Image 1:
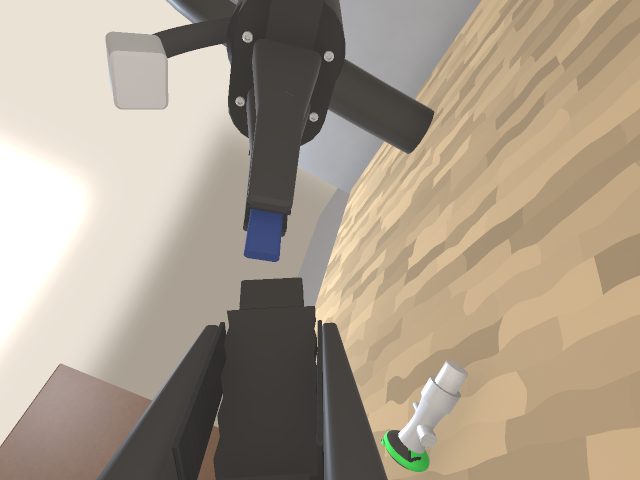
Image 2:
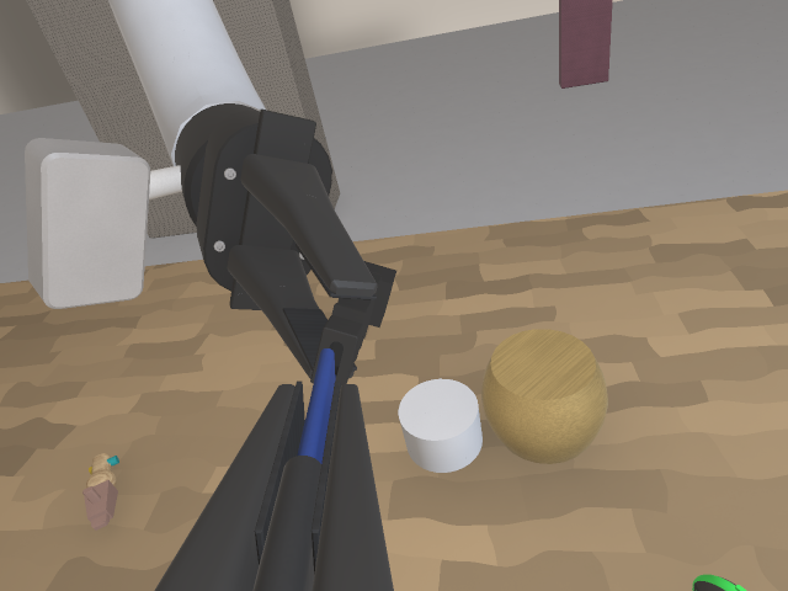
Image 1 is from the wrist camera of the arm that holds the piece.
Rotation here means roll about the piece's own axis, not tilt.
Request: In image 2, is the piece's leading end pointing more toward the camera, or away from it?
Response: Toward
